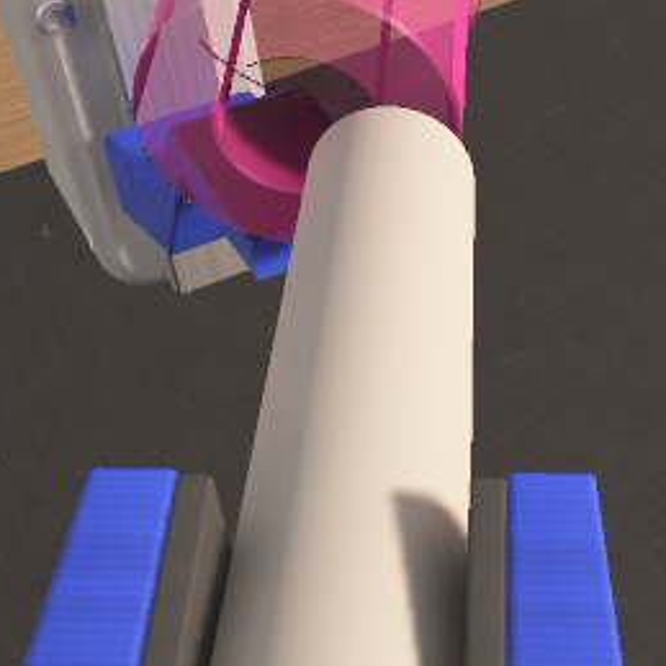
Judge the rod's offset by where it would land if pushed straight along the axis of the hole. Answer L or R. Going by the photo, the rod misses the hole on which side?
R
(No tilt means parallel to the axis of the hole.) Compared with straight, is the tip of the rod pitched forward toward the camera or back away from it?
The tip is pitched back away from the camera.
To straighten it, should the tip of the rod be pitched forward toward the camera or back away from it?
The tip should be pitched forward toward the camera.
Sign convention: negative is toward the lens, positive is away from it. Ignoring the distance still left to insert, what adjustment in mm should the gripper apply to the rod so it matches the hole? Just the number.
2
